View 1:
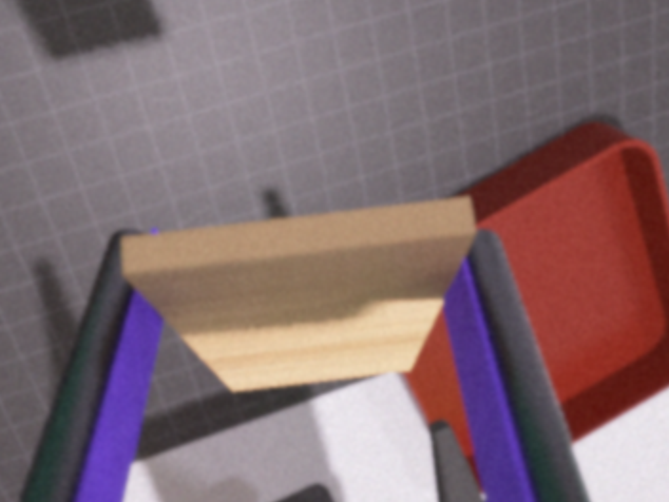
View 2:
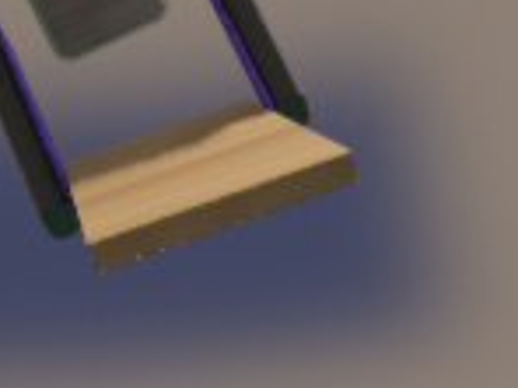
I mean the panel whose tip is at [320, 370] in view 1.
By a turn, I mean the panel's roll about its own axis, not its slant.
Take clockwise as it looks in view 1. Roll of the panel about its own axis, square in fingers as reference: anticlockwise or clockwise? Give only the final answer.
Anticlockwise
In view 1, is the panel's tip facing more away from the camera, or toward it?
Away
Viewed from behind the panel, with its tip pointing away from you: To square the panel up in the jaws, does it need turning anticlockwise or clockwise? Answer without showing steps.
Clockwise
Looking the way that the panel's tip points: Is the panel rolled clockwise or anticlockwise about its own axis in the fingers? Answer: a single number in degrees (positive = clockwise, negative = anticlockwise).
-6
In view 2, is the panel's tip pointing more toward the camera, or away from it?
Toward
